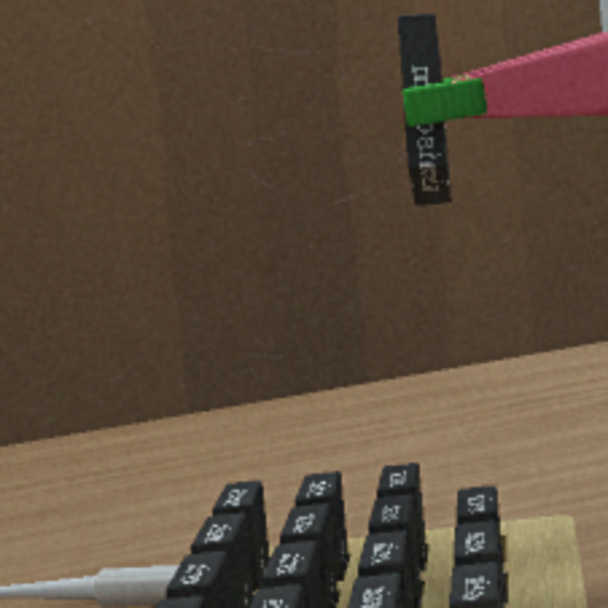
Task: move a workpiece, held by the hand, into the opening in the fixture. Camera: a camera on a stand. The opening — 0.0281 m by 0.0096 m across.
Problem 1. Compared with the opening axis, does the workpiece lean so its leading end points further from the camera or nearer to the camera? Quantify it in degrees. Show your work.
If it were straight, the workpiece would be seen about 86° from end-on
It's seen about 109° from end-on
Its top leans 109 - 86 = 23° further from the camera, so its leading end points nearer to the camera
Answer: Nearer, 23 degrees
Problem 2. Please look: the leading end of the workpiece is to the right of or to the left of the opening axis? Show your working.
Leading end at (430,186), opening at (485,550)
Gap along the axis ≈ 82.4 mm
Pushed straight in, it lands at (465,553)
Its miss has a component of 20.7 px to the left
Scale that way ≈ 4.5 px/mm
Offset = 20.7 / 4.5 = 4.6 mm
Answer: Left
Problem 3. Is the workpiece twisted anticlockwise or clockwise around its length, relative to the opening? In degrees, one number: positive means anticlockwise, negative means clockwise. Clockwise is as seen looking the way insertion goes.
1
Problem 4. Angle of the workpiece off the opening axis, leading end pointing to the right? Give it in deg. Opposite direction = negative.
-1
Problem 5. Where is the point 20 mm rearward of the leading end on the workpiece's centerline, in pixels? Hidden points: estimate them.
(424,103)
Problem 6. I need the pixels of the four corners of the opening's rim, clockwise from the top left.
(465,539), (506,534), (507,562), (463,567)
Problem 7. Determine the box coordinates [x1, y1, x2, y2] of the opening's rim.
[463, 534, 507, 567]
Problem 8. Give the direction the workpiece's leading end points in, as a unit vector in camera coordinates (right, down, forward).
[0.11, 0.92, -0.38]
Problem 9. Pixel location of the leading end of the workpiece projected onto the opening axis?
(450,184)
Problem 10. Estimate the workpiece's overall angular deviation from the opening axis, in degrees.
22 degrees
